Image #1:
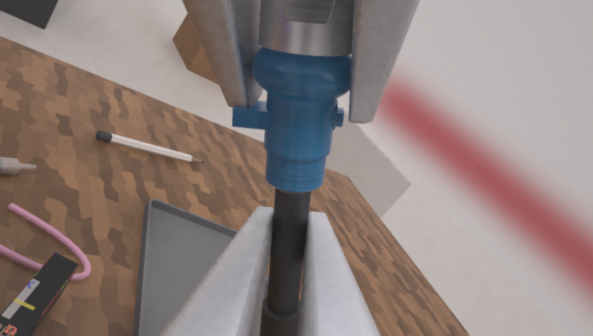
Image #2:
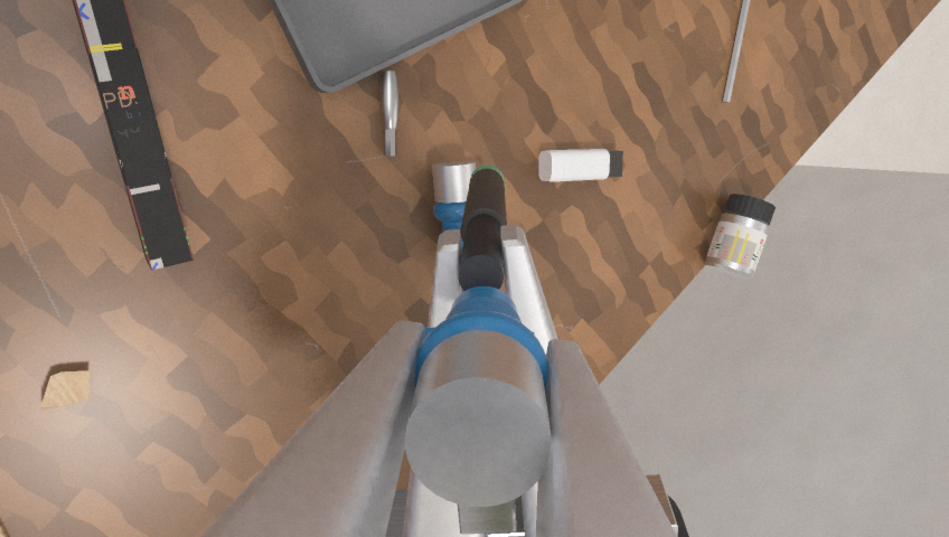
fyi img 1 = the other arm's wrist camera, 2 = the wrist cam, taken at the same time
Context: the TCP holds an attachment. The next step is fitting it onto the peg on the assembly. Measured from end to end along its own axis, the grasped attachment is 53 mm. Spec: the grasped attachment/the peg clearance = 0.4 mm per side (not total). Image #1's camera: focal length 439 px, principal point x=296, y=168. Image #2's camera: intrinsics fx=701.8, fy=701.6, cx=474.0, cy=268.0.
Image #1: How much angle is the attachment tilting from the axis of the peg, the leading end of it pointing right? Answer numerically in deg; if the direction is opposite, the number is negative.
0.1
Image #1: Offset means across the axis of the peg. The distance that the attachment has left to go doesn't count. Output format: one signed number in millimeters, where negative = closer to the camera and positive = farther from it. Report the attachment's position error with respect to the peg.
-8.0
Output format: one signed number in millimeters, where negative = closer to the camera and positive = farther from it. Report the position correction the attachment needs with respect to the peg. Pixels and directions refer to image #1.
8.0
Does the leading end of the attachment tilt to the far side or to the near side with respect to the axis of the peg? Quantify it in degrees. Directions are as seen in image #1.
0.3° to the far side
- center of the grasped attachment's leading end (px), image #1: x=294, y=178
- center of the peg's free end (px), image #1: x=293, y=185
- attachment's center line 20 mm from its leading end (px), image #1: x=301, y=106
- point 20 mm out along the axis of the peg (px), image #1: x=299, y=120
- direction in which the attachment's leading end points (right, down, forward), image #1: [-0.09, 0.91, 0.41]
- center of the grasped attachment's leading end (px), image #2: x=483, y=318
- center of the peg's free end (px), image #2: x=480, y=276
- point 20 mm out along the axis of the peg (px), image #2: x=478, y=306
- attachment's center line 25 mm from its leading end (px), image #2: x=481, y=365
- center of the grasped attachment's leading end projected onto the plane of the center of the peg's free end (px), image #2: x=484, y=309
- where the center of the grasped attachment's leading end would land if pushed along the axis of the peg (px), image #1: x=292, y=198
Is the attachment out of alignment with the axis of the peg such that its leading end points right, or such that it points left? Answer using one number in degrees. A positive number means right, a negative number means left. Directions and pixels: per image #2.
0.0
